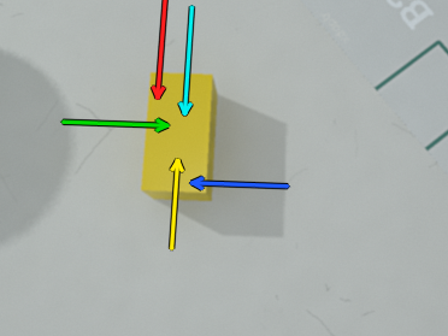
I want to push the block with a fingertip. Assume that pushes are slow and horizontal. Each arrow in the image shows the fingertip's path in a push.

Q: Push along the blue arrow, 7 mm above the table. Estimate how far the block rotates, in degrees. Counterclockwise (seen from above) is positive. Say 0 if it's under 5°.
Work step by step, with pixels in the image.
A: The push goes from [287, 186] to [192, 182].
In the image, it goes mostly left.
The center of mass is at [182, 138].
The push's line passes below the center of mass.
Pushing left, below the center of mass, turns it clockwise.
Answer: -25
